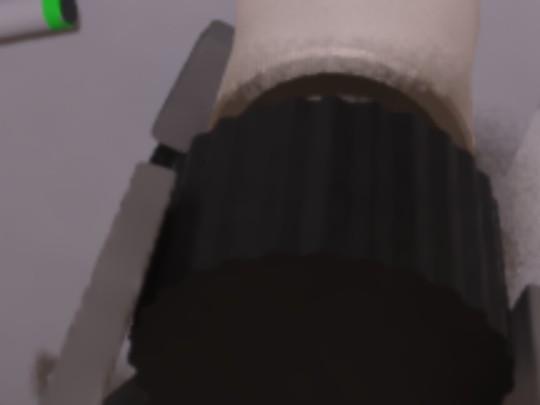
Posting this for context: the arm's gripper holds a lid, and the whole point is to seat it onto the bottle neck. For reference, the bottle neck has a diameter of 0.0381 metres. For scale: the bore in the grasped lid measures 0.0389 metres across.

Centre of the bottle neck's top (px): [338, 166]
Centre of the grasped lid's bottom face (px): [329, 217]
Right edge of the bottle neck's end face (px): [468, 184]
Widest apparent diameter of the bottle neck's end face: 262 px
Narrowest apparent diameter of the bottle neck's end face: 205 px
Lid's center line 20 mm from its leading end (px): [320, 355]
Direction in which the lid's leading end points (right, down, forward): [0.07, -0.59, 0.80]
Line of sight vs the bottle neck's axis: 39.2°
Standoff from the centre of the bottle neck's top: 9.3 mm
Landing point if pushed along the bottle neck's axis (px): [335, 172]

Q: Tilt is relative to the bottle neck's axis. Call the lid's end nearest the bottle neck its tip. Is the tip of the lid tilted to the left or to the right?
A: The tip is tilted to the left.

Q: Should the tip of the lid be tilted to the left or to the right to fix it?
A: The tip should be tilted to the right.

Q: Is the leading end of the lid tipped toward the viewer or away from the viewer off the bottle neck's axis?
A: Toward

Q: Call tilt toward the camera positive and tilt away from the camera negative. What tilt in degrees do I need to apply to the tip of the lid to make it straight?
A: -8.3°

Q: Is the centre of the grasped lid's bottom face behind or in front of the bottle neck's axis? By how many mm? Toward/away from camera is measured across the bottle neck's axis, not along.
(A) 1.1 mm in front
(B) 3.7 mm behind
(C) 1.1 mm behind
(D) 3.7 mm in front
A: C
